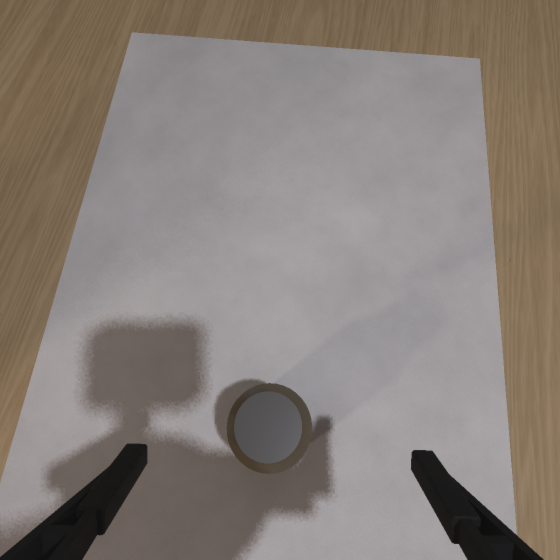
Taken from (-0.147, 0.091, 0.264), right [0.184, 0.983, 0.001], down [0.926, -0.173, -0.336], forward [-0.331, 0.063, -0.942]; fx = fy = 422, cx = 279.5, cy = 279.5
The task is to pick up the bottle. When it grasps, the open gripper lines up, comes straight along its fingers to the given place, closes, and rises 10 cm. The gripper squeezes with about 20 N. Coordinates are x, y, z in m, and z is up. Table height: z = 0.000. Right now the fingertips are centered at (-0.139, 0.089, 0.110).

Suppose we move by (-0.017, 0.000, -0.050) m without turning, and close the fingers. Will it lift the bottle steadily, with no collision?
Yes

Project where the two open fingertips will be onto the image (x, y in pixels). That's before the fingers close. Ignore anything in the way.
(175, 408) and (367, 412)

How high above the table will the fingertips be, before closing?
0.061 m

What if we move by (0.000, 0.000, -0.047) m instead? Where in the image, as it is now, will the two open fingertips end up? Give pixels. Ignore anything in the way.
(179, 448) and (379, 453)

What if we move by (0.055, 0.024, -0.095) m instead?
(259, 549) and (433, 553)

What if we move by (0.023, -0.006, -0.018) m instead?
(151, 524) and (399, 530)

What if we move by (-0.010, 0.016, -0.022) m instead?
(203, 415) and (426, 420)

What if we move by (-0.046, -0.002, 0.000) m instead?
(132, 324) and (370, 329)

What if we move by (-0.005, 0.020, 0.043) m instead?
(176, 423) and (534, 432)

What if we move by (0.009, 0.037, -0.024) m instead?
(264, 454) and (492, 460)
